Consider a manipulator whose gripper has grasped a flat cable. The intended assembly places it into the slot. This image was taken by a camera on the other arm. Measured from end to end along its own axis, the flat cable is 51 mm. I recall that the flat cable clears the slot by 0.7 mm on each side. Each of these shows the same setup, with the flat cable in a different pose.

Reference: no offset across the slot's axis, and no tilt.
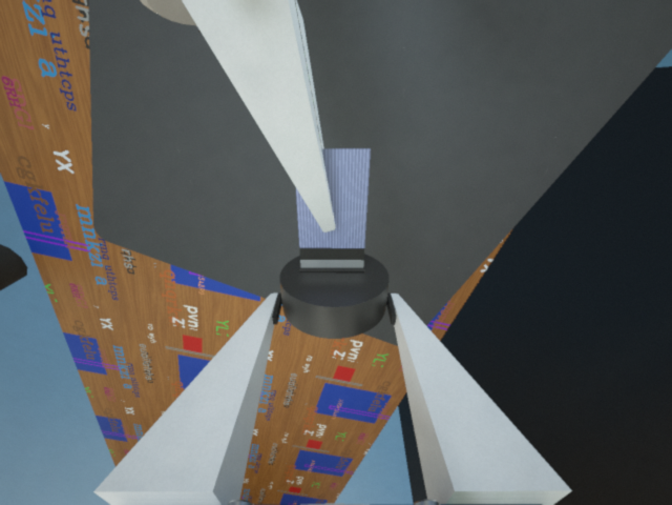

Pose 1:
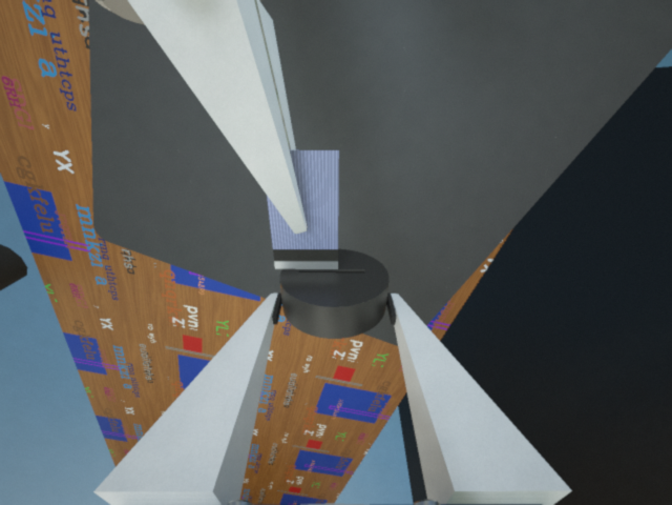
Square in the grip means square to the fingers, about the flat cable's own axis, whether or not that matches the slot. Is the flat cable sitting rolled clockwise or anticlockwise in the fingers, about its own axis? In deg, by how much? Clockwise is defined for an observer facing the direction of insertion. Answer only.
0°
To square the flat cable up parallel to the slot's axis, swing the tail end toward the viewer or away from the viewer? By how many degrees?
0°
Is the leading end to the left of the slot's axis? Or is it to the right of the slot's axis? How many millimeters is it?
11.7 mm left
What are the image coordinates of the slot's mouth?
[332, 271]
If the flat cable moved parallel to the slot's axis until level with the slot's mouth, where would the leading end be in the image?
[306, 271]

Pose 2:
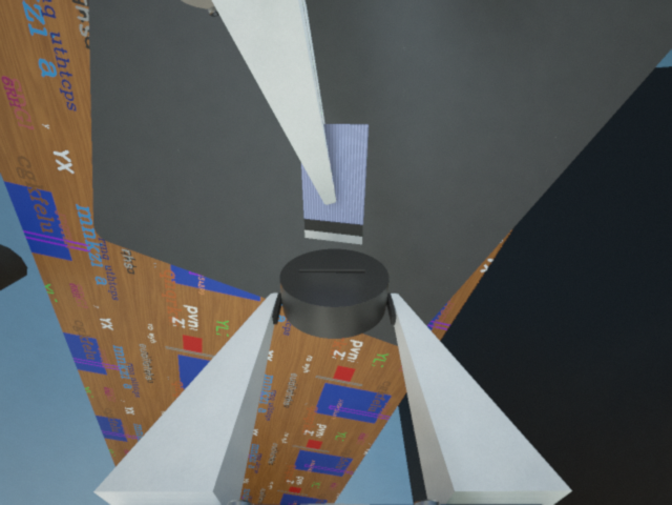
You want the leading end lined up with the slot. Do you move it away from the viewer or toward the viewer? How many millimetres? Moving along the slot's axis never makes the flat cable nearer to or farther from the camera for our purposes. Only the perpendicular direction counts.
12.1 mm toward
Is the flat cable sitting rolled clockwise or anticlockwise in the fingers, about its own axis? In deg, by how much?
16° clockwise
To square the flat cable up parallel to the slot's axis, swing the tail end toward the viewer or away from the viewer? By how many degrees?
0°
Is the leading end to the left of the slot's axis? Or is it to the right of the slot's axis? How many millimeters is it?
0.4 mm right
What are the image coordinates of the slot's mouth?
[332, 271]
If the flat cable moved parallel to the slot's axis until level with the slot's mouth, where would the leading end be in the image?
[332, 258]

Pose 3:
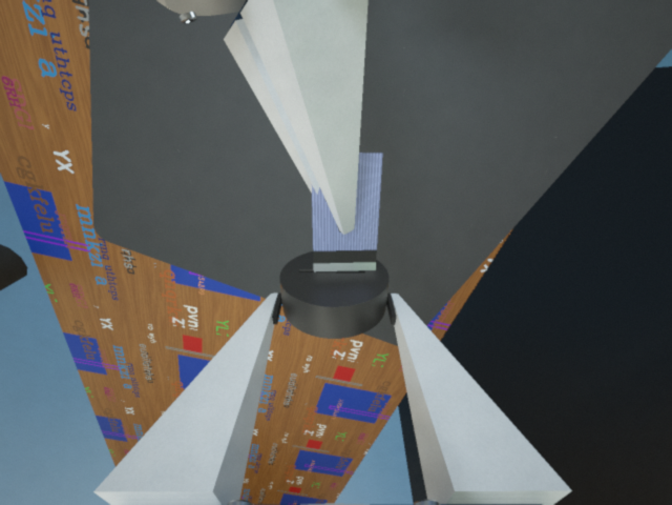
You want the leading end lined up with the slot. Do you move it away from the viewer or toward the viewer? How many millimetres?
0.1 mm toward
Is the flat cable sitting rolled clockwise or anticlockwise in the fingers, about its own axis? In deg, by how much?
23° clockwise
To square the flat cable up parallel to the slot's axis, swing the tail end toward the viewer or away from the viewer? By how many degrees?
7° toward
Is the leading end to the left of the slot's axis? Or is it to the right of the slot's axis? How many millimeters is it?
5.9 mm right
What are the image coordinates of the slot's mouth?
[332, 271]
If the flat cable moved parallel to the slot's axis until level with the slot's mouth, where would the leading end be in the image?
[344, 271]

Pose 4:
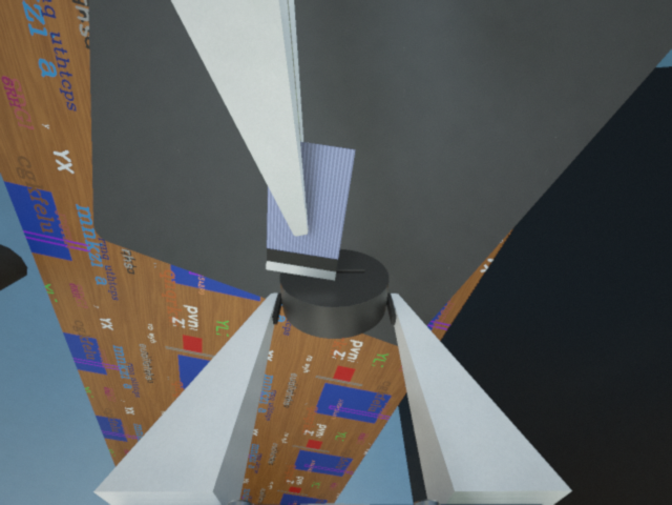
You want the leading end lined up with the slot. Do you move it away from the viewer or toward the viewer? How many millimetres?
10.6 mm away
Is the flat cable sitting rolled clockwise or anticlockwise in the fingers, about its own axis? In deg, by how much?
7° clockwise
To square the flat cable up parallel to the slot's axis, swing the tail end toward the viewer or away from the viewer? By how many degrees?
1° away
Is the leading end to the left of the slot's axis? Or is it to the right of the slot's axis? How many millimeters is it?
13.8 mm left
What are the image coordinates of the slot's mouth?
[332, 271]
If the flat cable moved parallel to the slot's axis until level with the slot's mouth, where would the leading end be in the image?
[301, 285]
